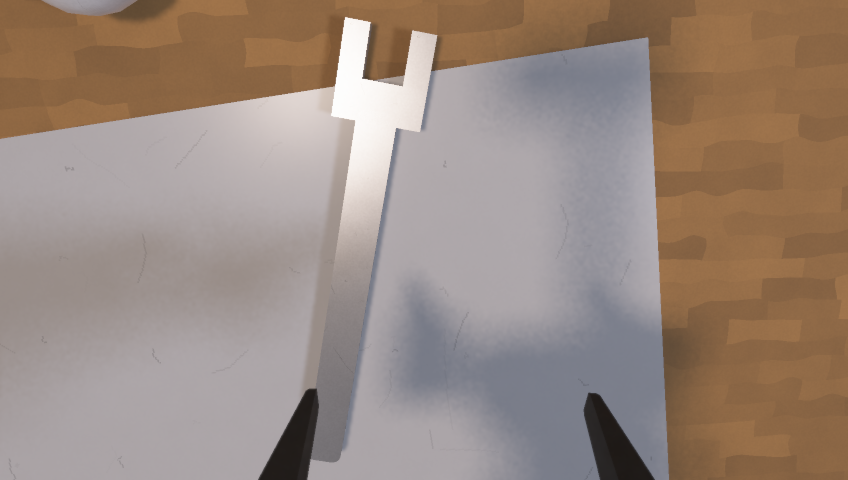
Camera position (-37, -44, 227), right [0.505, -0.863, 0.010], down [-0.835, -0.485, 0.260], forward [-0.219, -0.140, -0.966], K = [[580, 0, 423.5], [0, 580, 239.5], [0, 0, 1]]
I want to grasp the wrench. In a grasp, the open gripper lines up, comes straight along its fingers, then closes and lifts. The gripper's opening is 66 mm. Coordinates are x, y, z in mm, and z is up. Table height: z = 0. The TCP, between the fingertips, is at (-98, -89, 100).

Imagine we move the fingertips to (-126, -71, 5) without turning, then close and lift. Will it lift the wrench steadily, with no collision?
Yes
